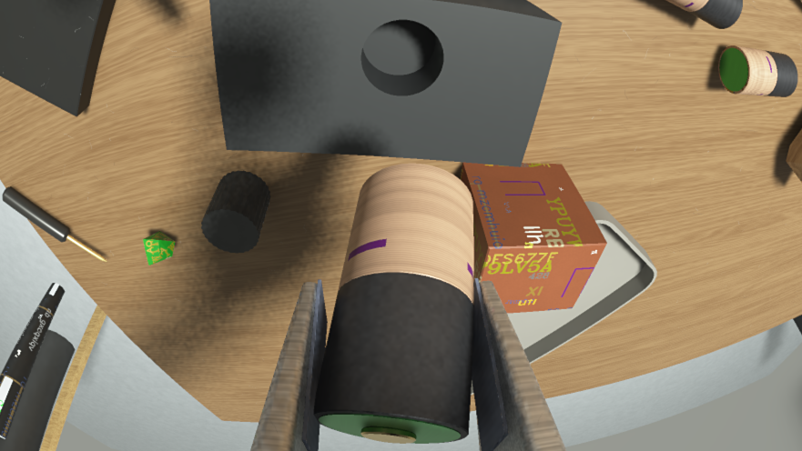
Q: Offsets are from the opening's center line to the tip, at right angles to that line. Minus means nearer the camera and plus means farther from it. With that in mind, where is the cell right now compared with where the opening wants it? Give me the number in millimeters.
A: +15.2 mm
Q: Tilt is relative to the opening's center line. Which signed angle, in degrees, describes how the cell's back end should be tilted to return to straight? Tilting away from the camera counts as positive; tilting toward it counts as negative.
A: -7.0°
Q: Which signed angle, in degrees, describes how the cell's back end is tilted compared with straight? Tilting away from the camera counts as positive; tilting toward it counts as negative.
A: +7.0°
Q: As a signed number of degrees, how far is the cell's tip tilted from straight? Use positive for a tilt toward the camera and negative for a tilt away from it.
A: +7.0°
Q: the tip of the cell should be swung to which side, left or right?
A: left
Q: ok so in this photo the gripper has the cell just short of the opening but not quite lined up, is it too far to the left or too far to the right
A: too far to the left
